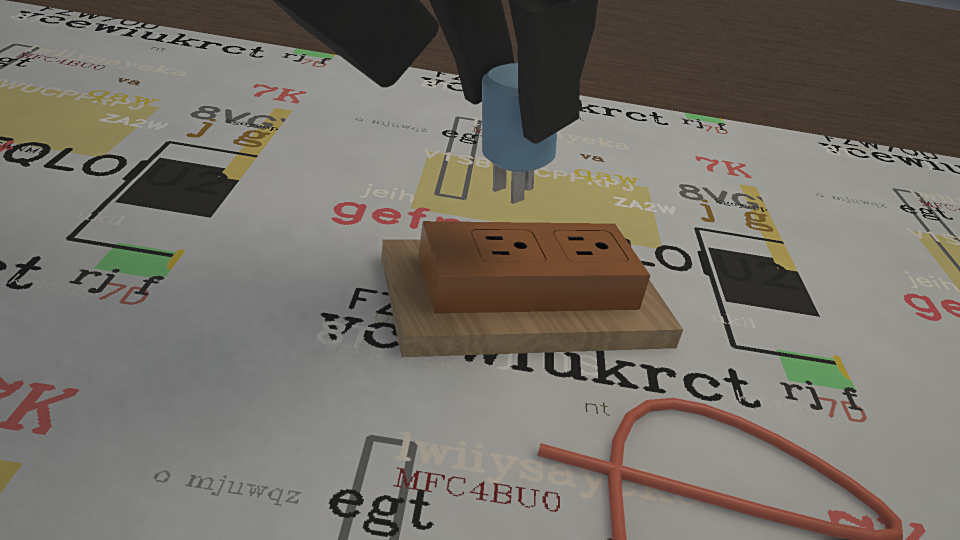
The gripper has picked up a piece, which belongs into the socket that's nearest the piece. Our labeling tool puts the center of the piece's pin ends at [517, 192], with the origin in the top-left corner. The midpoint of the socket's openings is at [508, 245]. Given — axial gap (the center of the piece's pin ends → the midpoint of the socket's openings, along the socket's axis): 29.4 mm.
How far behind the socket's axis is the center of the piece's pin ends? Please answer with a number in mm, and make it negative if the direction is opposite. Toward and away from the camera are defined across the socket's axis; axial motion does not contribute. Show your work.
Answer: Bottom at [517, 192], socket at [508, 245]
Gap along the axis ≈ 29.4 mm
Pushed straight in, it lands at [506, 248]
Its miss has a component of 3.9 px toward the viewer
Scale that way ≈ 1.12 px/mm
Offset = 3.9 / 1.12 = 3.5 mm
Final answer: -3.5

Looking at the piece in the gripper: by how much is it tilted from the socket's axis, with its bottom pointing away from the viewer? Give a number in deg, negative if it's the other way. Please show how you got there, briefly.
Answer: Bottom at [517, 192]
30 mm back along its center line: [519, 128]
If it were straight, that would be at [529, 128]
The difference has a component of 1.5 px toward the viewer
At about 0.93 px/mm, that's 1.5 / 0.93 = 1.6 mm
Its upper end leans asin(1.6 / 30) = 3° that way, so its bottom points away from the viewer
Final answer: 3

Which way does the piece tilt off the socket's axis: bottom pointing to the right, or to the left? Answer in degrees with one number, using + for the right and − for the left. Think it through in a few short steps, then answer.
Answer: Bottom at [517, 192]
30 mm back along its center line: [519, 128]
If it were straight, that would be at [529, 128]
The difference has a component of 9.9 px to the left
At about 2.41 px/mm, that's 9.9 / 2.41 = 4.1 mm
Its upper end leans asin(4.1 / 30) = 8° that way, so its bottom points to the right
Final answer: 8

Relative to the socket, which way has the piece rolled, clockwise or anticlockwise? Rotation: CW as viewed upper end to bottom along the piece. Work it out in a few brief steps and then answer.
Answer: Across its bottom, its midline runs from [502, 197] to [532, 186]
Matched to the socket, that would run from [499, 194] to [535, 190]
So it's rolled about 24° anticlockwise
Final answer: anticlockwise

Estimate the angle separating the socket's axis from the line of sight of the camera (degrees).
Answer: 59

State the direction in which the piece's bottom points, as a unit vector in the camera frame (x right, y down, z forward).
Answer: [0.00, 0.82, 0.58]

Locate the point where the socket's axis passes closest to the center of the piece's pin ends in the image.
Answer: [518, 188]
